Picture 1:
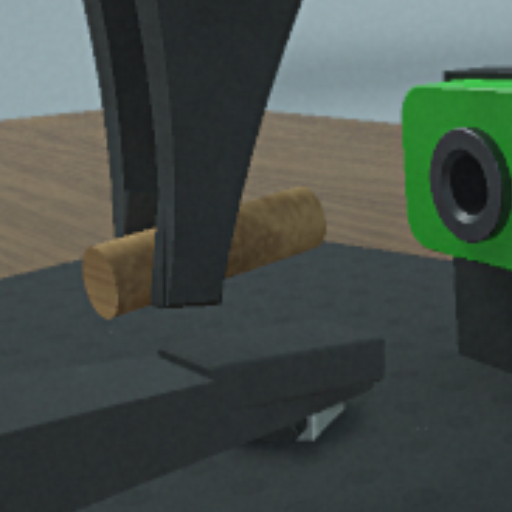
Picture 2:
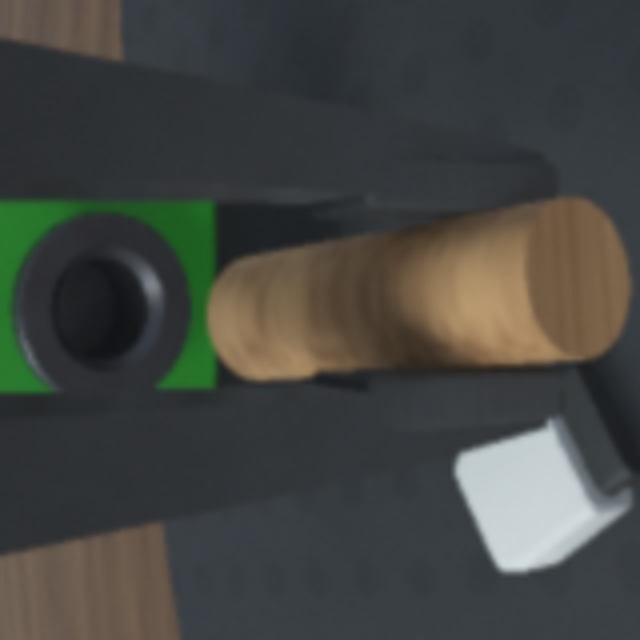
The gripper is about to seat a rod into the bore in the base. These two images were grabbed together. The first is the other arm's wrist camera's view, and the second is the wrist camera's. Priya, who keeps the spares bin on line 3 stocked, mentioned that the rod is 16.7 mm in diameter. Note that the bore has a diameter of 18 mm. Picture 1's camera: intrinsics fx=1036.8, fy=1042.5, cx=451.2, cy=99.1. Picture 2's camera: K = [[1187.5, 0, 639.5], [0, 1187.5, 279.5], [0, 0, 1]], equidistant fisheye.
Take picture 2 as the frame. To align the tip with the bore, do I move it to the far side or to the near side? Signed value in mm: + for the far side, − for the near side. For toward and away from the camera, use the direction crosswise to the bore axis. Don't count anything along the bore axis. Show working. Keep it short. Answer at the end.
Picture 2: tip at (259, 318), bore at (108, 309)
Picture 1: tip at (306, 217), bore at (463, 186)
Let g be the gap along the axis, d the offset away from picture 2's camera, and s the offset downward in picture 2
s ≈ 0.0 mm
In picture 2 it looks 20.9 mm out along the axis: 0.39 g + 0.92 d = 20.9
In picture 1 it looks 41.9 mm out along the axis: 0.79 g + 0.18 d + 0.59 s = 41.9
Solving: g = 53.0 mm, d = 0.3 mm
So: -0.3

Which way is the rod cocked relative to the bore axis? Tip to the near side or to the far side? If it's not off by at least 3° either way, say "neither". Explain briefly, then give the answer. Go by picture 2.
If it were straight, the rod would be seen about 30° from end-on
It's seen about 35° from end-on
Its tail end leans 35 - 30 = 5° to the far side, so its tip points to the near side
So: near side
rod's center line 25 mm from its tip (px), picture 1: (224, 243)
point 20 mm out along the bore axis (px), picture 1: (408, 196)
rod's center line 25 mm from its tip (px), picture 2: (375, 303)
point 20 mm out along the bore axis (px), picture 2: (155, 311)
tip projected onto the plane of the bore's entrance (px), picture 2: (109, 309)
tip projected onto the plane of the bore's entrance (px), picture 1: (463, 186)

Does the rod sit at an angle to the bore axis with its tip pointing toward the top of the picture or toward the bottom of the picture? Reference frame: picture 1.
up
